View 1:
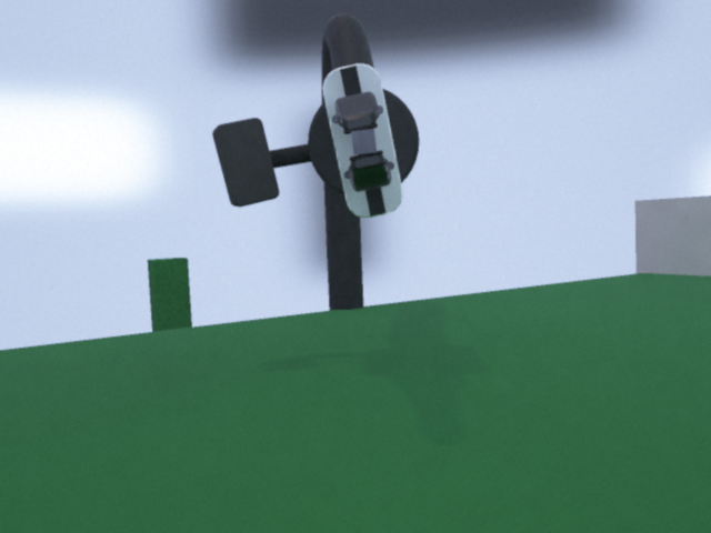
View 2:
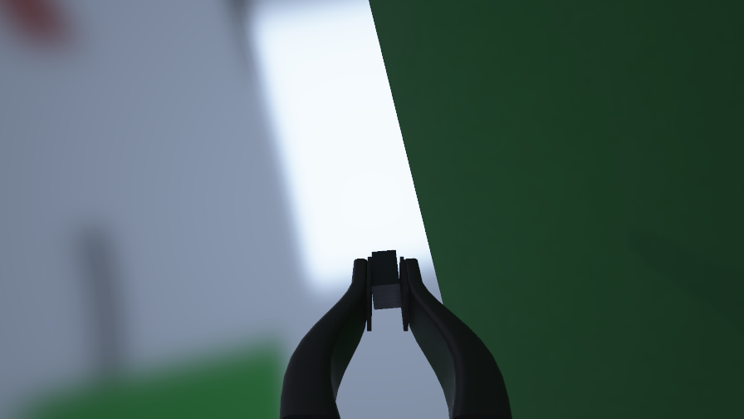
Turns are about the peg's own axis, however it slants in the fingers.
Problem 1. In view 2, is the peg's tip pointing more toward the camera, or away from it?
Away
